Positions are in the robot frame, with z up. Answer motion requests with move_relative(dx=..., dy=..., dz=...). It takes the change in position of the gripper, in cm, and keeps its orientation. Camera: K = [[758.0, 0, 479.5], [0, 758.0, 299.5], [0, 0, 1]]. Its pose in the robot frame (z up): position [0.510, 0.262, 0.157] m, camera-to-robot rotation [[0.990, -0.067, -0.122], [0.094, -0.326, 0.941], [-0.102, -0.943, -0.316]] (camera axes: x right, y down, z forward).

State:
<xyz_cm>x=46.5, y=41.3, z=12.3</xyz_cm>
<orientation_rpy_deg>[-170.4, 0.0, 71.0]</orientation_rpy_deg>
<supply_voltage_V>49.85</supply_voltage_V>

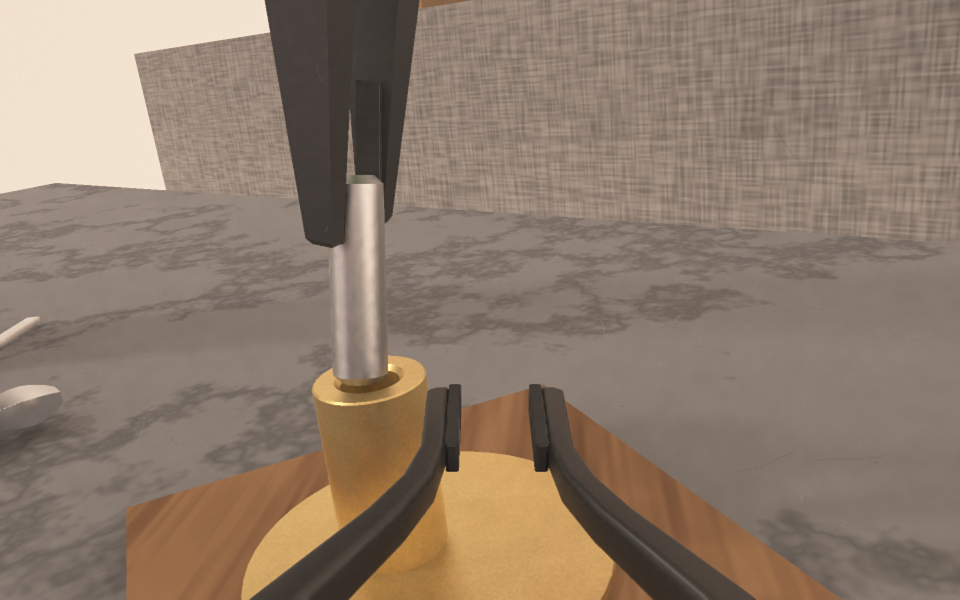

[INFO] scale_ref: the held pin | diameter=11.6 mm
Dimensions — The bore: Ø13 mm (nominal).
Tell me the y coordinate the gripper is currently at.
41.3
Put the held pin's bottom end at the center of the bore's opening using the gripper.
move_relative(dx=0.1, dy=0.4, dz=-0.1)
